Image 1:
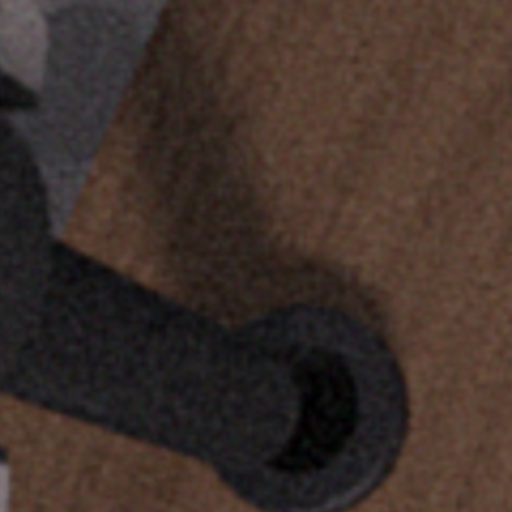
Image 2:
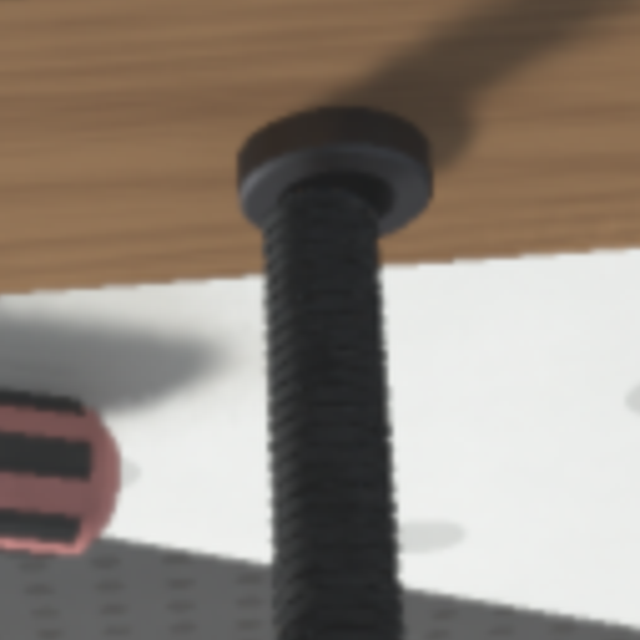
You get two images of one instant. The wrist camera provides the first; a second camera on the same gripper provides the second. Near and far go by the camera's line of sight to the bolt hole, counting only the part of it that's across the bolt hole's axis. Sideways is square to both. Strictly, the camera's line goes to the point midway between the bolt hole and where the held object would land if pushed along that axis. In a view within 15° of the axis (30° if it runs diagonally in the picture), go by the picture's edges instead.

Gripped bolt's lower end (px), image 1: (242, 407)
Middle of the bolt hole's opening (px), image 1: (297, 408)
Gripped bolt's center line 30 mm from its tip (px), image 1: (18, 312)
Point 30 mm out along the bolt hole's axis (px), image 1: (165, 329)
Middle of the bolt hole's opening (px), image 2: (336, 201)
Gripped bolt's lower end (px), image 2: (320, 221)
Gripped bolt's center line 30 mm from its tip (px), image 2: (339, 628)
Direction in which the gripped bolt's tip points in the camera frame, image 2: [-0.05, -0.86, 0.50]
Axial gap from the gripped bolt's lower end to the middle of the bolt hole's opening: 3 mm
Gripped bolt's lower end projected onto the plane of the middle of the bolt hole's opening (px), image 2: (317, 183)
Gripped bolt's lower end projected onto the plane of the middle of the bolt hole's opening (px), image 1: (253, 413)
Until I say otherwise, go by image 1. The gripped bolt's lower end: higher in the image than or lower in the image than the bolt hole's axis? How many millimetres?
Lower, 2 mm
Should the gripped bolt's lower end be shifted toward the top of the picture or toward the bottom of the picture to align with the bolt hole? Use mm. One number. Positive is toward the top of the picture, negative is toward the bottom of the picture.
2
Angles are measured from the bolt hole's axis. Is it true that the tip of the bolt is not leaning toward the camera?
No
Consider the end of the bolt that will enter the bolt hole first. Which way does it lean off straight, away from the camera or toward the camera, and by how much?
Toward the camera, 7.5°
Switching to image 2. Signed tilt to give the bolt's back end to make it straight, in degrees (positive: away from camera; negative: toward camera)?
+7.7°
